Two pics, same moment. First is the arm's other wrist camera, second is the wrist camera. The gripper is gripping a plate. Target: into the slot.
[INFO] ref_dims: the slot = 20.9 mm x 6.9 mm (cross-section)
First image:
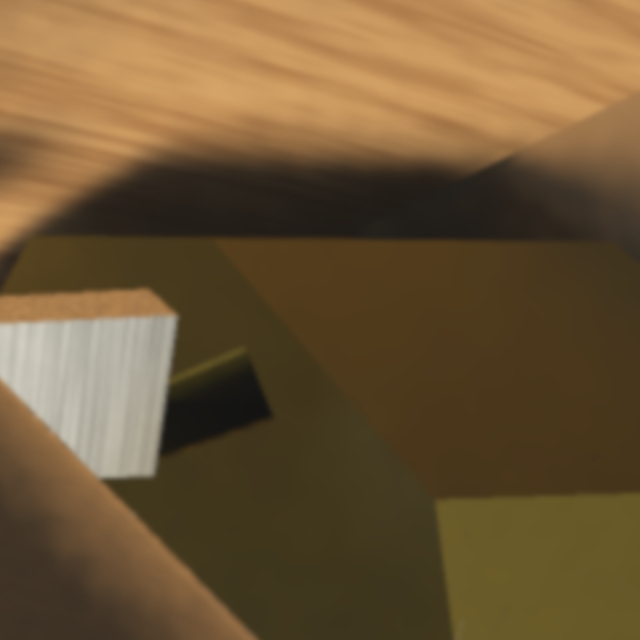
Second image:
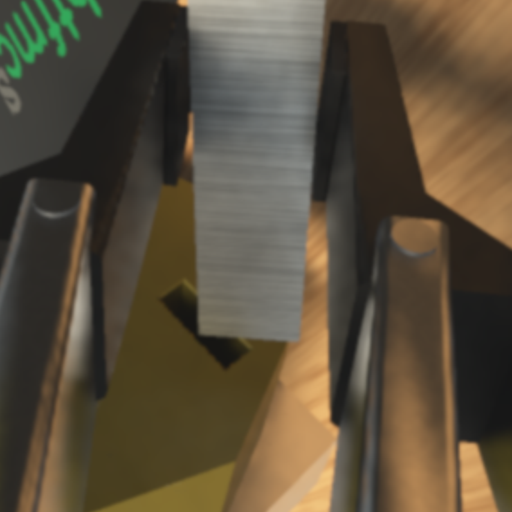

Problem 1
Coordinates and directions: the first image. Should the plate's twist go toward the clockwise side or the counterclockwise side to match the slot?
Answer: clockwise

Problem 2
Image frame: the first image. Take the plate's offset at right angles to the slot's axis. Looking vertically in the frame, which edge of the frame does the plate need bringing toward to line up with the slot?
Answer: The bottom edge

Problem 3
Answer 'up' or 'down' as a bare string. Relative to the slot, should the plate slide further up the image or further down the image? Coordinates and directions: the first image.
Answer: down

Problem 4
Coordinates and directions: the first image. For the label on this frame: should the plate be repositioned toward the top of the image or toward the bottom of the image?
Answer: Bottom

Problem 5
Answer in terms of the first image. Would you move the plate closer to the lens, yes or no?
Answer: No

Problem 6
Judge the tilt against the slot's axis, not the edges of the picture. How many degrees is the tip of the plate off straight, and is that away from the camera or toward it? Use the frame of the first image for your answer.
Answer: 10°, toward the camera

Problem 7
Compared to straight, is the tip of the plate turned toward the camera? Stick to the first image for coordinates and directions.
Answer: Yes

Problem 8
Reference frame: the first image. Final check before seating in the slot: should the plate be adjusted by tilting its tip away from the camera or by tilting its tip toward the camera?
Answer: It should be adjusted by tilting its tip 10° away from the camera.

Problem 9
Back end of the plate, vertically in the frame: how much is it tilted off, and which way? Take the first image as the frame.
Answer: 2°, down
